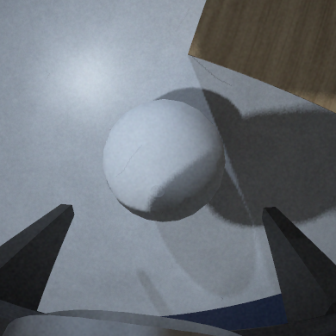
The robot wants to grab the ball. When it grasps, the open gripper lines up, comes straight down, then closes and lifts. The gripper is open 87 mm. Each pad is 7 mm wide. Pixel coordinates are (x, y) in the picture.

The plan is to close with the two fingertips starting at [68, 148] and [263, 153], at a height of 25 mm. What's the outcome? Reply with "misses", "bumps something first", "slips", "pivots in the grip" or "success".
success
